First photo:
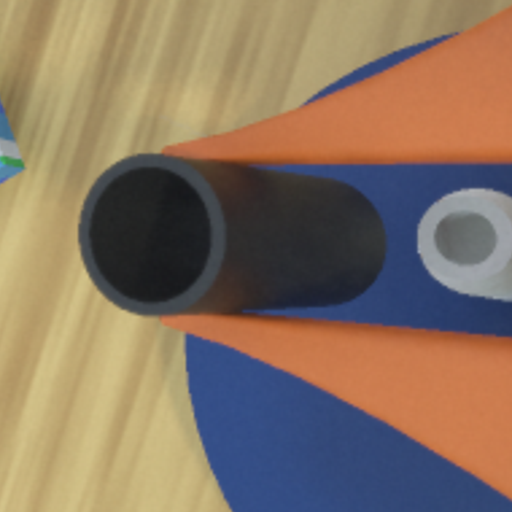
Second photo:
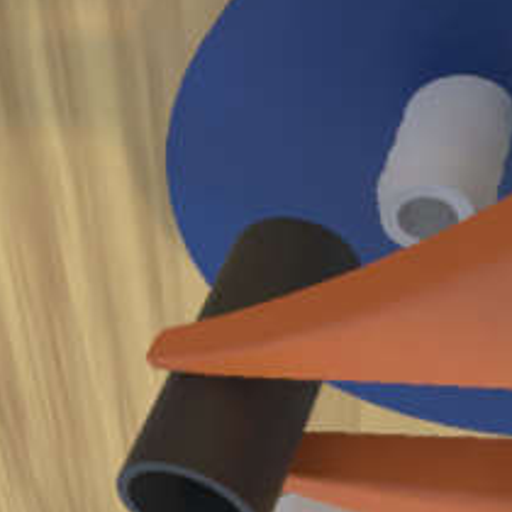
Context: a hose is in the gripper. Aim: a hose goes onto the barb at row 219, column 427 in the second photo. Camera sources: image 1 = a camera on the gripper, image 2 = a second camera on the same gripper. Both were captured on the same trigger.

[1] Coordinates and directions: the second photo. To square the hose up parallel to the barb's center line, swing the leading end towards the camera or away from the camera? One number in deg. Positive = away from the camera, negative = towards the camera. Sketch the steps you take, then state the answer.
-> If it were straight, the hose would be seen about 41° from end-on
It's seen about 45° from end-on
Its tail end leans 45 - 41 = 4° away from the camera, so its leading end points towards the camera
Final answer: 4
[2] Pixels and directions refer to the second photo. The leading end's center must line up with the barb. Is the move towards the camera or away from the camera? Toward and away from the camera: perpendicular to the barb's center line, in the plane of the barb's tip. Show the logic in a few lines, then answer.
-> The second photo: leading end at x=295, y=263, barb at x=427, y=219
The first photo: leading end at x=318, y=241, barb at x=464, y=238
Let g be the gap along the axis, d the offset away from the second photo's camera, and s the offset to the right in the second photo
s ≈ -13.0 mm
In the second photo it looks 9.4 mm out along the axis: 0.6 g + 0.8 d + 0.06 s = 9.4
In the first photo it looks 6.0 mm across the axis (down is positive): 0.98 d + 0.22 s = 6.0
Solving: g = 4.9 mm, d = 9.0 mm
Final answer: towards
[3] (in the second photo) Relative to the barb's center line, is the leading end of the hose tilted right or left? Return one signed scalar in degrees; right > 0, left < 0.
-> 1
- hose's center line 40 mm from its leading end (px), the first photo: x=160, y=234
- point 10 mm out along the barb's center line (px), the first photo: x=442, y=231
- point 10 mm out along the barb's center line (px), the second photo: x=412, y=266
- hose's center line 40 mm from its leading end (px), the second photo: x=194, y=492
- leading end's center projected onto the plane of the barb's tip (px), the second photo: x=304, y=242
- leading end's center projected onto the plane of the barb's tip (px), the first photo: x=332, y=244
